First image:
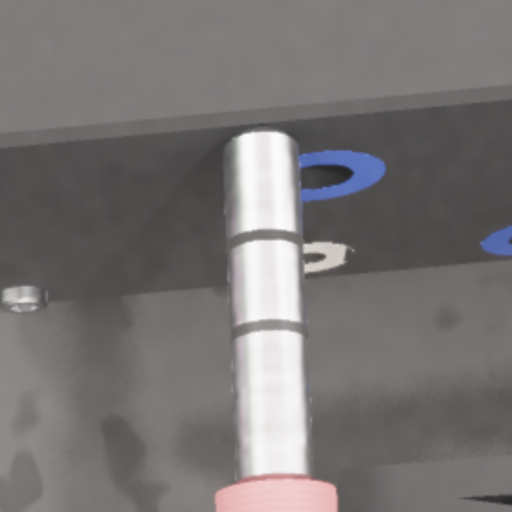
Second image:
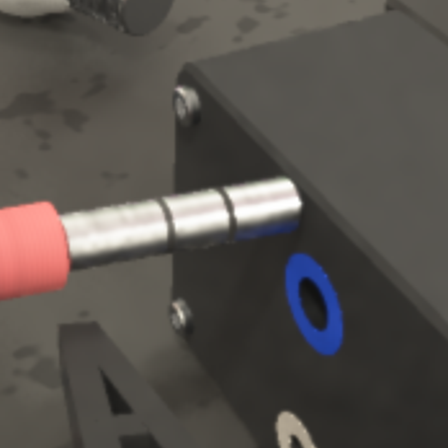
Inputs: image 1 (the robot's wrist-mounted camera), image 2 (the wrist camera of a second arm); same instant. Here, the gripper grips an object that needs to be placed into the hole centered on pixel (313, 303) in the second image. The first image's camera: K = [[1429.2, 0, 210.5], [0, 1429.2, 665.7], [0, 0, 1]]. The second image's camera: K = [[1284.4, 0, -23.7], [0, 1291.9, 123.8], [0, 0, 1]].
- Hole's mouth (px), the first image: (317, 176)
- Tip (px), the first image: (260, 139)
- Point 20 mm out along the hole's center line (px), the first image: (336, 395)
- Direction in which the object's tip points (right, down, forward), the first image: [-0.04, -0.99, 0.10]
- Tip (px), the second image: (293, 202)
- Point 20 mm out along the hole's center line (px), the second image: (160, 351)
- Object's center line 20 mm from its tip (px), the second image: (135, 230)
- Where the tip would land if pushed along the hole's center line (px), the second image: (296, 202)
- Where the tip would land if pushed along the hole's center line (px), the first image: (259, 134)

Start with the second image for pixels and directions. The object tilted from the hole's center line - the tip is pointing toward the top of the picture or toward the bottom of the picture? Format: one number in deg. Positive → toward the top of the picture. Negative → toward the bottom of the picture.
-5

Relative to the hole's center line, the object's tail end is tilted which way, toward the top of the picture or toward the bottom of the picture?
Up

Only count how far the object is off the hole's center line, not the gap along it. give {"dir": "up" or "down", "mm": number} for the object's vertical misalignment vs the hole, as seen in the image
{"dir": "up", "mm": 11.9}

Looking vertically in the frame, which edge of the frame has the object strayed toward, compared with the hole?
The top edge

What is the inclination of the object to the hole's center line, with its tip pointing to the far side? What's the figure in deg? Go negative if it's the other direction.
2

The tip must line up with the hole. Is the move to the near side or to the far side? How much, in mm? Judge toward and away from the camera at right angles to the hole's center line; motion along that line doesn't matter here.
4.3 mm to the far side

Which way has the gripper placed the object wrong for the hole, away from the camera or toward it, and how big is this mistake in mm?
Toward the camera, 4.3 mm.

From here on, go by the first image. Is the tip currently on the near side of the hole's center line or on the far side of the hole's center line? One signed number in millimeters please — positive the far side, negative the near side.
-11.7

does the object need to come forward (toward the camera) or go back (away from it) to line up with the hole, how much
back, 11.7 mm
